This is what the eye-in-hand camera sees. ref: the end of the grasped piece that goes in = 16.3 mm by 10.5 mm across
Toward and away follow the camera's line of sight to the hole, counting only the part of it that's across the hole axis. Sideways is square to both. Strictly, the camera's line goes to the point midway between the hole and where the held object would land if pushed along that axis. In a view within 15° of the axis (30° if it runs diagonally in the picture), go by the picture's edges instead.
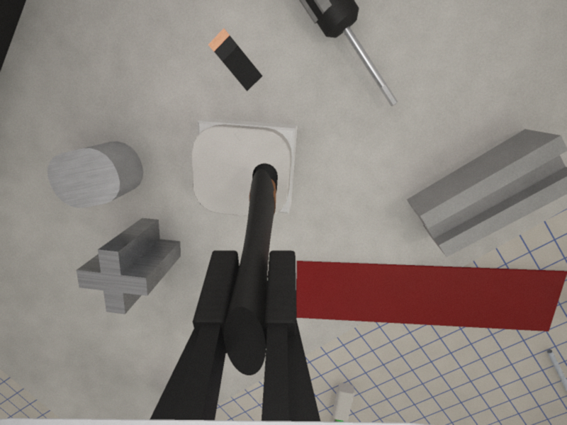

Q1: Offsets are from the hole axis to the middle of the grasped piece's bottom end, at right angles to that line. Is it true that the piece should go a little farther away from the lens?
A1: No
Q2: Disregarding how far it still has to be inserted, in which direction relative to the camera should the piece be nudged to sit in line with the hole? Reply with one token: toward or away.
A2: toward
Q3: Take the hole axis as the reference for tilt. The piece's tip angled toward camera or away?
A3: toward
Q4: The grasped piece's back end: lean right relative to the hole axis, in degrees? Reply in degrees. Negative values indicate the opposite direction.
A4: 11
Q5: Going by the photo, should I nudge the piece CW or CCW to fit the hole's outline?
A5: Nudge it 3° CW.
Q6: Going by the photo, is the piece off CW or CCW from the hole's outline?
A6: It's off 3° CCW.
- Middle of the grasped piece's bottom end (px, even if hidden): (263, 192)
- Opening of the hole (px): (264, 182)
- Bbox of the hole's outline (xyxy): [252, 163, 277, 199]
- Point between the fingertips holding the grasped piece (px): (254, 266)
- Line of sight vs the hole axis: 17°
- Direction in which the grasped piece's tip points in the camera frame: [0.02, -0.57, 0.82]
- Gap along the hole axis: 9.6 mm
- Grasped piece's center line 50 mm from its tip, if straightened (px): (237, 240)
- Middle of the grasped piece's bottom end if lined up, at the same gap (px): (261, 187)
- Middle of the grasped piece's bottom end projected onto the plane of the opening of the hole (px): (267, 186)
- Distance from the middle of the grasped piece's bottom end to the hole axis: 2.1 mm
